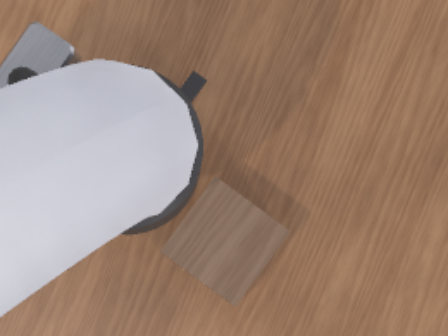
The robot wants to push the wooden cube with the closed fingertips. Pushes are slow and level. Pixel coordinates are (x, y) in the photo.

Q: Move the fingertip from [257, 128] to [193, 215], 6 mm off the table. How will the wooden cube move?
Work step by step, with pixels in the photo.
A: In the photo, it goes mostly down.
The center of mass is at [223, 242].
The push's line passes left of the center of mass.
Pushing down, left of the center of mass, turns it counterclockwise.
Answer: It slides, and turns counterclockwise by about 35° (seen from above).
